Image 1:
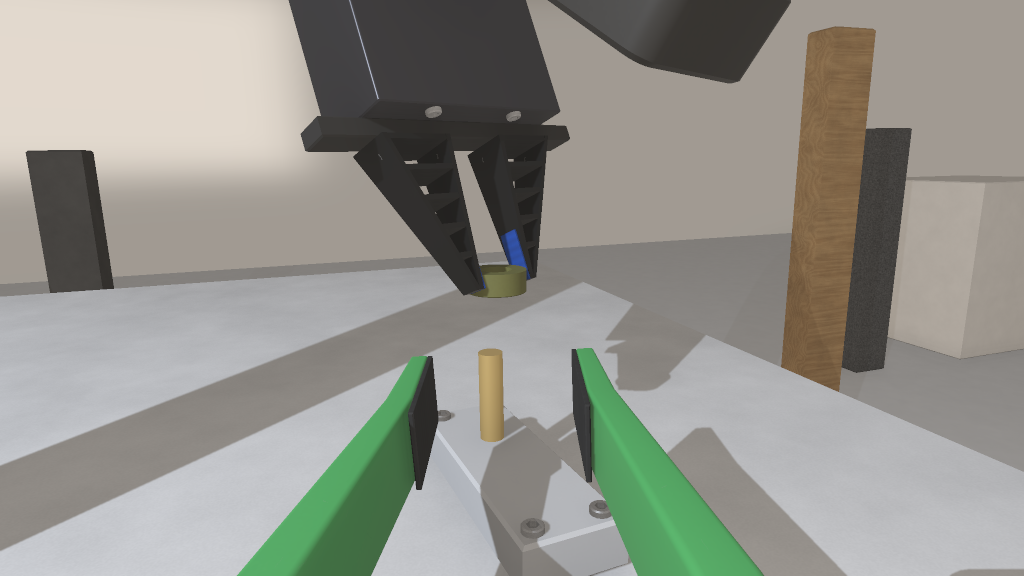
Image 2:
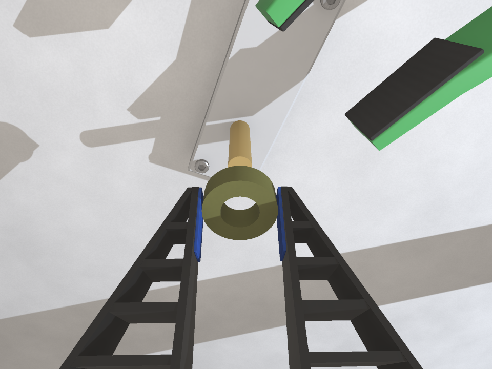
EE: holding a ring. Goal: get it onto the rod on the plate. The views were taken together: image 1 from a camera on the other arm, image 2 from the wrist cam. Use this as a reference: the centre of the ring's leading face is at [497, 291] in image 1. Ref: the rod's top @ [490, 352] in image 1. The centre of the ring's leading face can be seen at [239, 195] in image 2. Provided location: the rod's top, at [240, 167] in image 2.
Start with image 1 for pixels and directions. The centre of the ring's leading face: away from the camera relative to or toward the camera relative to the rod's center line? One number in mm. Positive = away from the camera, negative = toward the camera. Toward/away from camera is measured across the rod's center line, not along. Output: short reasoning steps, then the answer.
Image 1: leading end at [497, 291], rod at [490, 352]
Image 2: leading end at [239, 195], rod at [240, 167]
Let g be the gap along the axis, d the offset away from image 1's camera, and s the offset to the right in image 1
s ≈ 2.6 mm
In image 1 it looks 19.7 mm out along the axis: 0.95 g + 0.31 d = 19.7
In image 2 it looks 0.0 mm across the axis (right is positive): -0.68 d - 0.73 s = 0.0
Solving: g = 21.6 mm, d = -2.8 mm
=> -2.8
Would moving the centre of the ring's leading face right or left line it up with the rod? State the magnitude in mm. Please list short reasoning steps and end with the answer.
Leading end at [497, 291], rod at [490, 352]
Gap along the axis ≈ 21.6 mm
Pushed straight on, it lands at [498, 354]
Its miss has a component of 7.8 px right
Scale that way ≈ 2.98 px/mm
Offset = 7.8 / 2.98 = 2.6 mm
=> left, 2.6 mm
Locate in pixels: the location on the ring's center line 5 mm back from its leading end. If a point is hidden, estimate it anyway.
[496, 276]
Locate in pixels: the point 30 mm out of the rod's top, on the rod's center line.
[488, 264]
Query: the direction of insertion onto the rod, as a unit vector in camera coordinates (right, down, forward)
[0.01, 0.98, 0.21]
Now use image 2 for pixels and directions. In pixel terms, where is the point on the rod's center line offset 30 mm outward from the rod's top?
[240, 226]
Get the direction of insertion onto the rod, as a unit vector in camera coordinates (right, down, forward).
[-0.02, -0.56, 0.83]
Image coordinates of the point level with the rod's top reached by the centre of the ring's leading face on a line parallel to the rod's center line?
[239, 157]
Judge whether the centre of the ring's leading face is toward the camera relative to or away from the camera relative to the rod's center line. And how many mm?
toward, 3.8 mm
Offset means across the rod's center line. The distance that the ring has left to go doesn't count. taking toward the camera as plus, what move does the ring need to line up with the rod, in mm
-3.8 mm
